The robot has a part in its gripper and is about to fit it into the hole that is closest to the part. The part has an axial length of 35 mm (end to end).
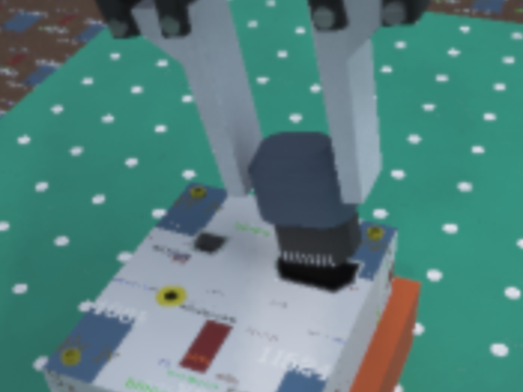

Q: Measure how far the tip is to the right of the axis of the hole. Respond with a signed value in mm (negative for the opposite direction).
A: 0.8

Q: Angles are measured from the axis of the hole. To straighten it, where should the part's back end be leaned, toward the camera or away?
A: It should be leaned toward the camera.

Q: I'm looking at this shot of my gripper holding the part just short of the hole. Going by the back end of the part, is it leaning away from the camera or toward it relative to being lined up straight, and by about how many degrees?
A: Away from the camera, 4°

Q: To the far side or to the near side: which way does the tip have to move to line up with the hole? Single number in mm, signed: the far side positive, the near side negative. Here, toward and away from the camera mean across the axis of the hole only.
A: -2.1

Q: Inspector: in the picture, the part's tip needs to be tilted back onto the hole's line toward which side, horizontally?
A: Left

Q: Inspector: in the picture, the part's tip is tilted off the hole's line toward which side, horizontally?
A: Right
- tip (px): [317, 250]
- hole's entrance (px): [314, 269]
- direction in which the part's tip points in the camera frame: [0.21, 0.75, 0.63]
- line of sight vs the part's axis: 53°
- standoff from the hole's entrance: 5.4 mm
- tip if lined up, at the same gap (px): [314, 255]
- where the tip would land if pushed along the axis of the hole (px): [317, 264]
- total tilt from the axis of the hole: 11°
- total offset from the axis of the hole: 2.3 mm
